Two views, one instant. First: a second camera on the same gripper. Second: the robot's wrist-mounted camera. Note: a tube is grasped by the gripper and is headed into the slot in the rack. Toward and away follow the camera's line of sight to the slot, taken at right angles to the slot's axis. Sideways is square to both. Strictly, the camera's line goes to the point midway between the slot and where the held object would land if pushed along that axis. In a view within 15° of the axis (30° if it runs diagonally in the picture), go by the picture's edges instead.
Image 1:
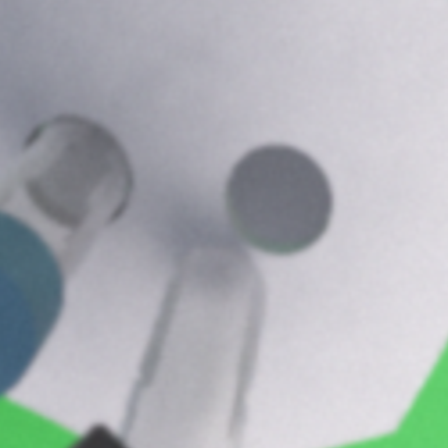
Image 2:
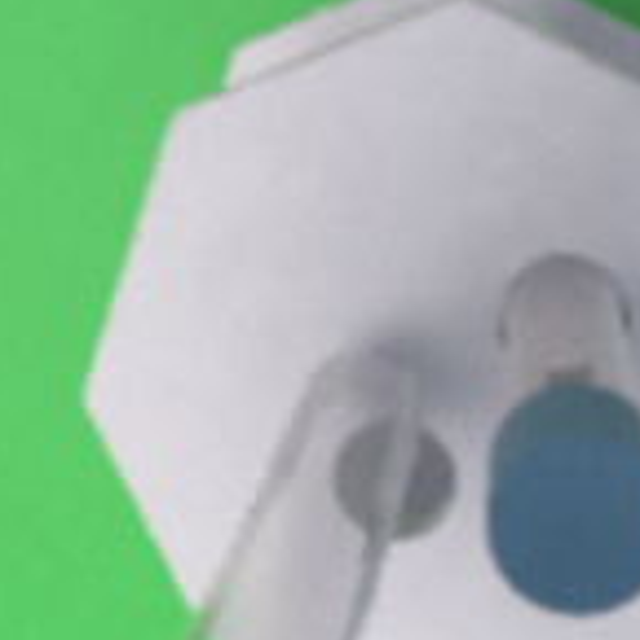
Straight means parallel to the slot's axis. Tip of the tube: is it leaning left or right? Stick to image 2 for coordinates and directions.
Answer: Right.

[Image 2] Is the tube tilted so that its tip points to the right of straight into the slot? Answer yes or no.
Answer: yes

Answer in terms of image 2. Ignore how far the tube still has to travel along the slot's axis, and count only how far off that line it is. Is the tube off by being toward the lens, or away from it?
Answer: Toward the lens, 8.2 mm.

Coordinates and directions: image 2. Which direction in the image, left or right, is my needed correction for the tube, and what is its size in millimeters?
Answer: Right, 3.6 mm

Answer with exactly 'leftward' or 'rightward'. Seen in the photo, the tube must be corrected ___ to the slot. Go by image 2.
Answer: rightward
